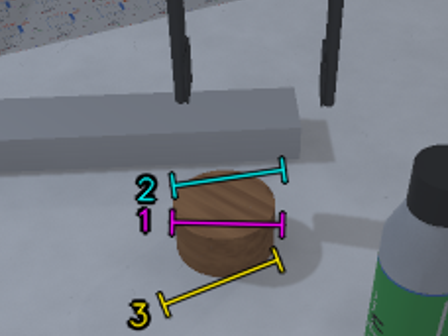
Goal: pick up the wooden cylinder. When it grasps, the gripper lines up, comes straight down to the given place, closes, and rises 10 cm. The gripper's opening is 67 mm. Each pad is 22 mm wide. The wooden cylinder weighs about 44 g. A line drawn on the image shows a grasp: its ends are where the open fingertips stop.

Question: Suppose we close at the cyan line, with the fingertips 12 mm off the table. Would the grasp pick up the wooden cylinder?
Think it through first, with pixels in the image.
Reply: Open fingertips: [173, 185] and [283, 170]
Way in: clear.
Between the pads: nothing. They close 2 mm to the side of it.
Answer: No
